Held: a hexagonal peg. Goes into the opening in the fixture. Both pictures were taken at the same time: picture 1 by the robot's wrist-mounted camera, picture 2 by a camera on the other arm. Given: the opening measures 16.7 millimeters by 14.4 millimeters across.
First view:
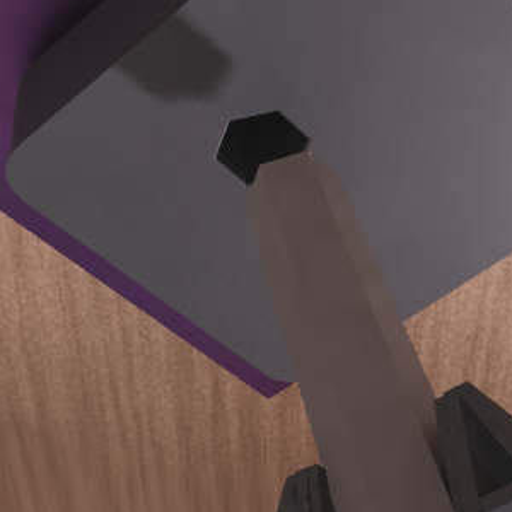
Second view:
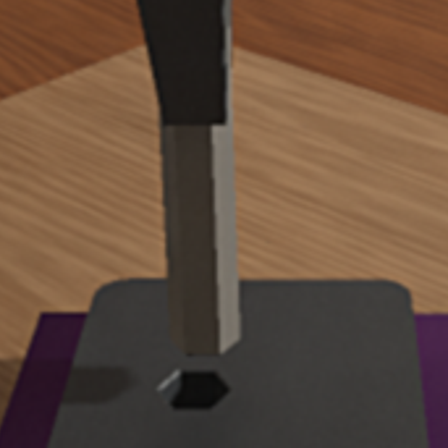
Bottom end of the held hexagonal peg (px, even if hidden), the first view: (291, 188)
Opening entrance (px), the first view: (261, 149)
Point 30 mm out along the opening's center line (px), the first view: (280, 267)
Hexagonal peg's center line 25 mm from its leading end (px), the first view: (325, 282)
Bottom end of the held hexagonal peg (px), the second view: (204, 342)
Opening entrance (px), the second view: (194, 389)
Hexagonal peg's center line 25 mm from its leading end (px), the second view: (200, 243)
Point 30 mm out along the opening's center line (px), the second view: (188, 279)
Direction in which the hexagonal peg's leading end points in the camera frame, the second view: [0.02, 0.95, 0.31]
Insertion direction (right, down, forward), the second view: [0.03, 0.91, 0.42]
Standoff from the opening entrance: 11 mm
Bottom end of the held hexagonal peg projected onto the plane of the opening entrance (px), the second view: (207, 381)
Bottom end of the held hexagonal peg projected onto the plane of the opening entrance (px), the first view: (284, 149)
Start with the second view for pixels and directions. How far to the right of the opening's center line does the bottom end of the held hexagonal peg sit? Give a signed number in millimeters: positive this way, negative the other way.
+3
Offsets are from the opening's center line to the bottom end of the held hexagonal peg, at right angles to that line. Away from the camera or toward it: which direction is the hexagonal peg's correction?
Toward the camera.
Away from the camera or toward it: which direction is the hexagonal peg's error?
Away from the camera.
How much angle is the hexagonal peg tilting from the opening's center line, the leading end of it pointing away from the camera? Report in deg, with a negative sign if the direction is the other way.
-7
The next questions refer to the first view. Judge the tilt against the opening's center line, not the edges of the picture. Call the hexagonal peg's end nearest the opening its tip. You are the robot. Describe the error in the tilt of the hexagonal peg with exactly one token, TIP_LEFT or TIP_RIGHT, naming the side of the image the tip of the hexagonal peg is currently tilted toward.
TIP_LEFT
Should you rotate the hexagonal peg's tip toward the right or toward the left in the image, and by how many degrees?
Toward the right, 6°
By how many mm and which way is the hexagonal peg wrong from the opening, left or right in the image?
4 mm right
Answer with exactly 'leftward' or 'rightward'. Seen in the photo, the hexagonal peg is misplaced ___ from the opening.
rightward
